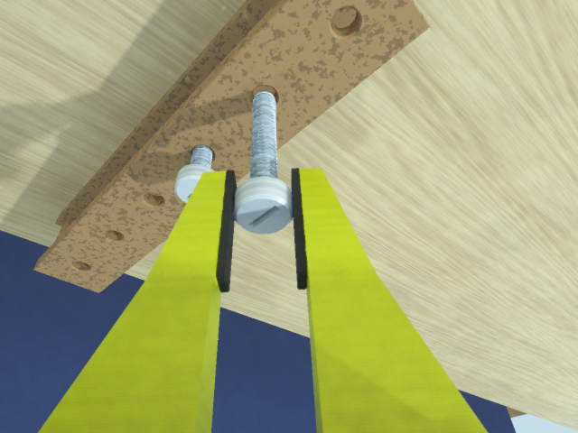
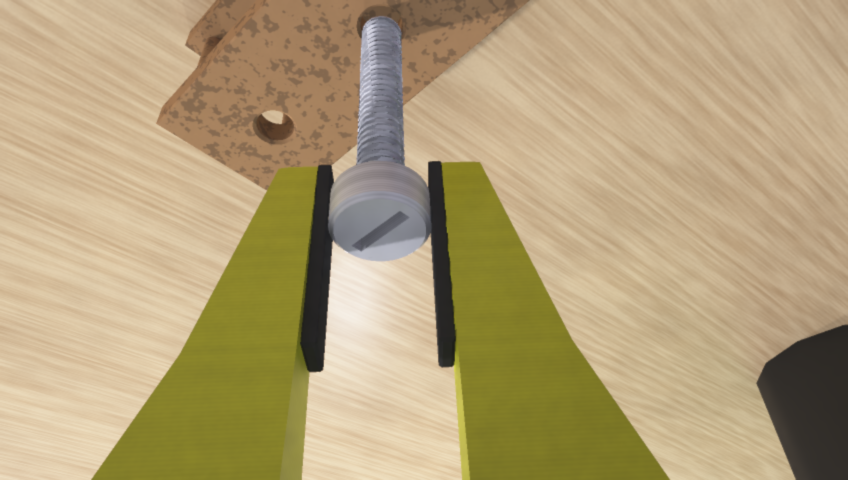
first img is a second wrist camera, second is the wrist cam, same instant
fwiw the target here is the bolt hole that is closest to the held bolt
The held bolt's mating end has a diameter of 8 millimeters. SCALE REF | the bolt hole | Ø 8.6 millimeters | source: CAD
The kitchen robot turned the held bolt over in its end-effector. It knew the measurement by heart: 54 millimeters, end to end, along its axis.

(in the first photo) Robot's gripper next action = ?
It's lined up and straight, so guide it straight in.
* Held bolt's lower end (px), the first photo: (264, 101)
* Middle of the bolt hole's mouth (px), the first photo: (264, 97)
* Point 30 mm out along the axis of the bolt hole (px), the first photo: (264, 152)
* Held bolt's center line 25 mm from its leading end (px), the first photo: (264, 146)
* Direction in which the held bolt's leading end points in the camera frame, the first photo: [-0.04, -0.75, 0.66]
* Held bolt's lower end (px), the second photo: (381, 32)
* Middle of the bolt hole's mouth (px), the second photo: (381, 27)
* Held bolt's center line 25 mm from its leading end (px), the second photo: (381, 110)
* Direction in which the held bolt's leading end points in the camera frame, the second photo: [-0.04, -0.75, 0.66]
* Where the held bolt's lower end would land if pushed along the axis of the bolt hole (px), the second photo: (381, 27)
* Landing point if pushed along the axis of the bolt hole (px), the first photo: (264, 97)
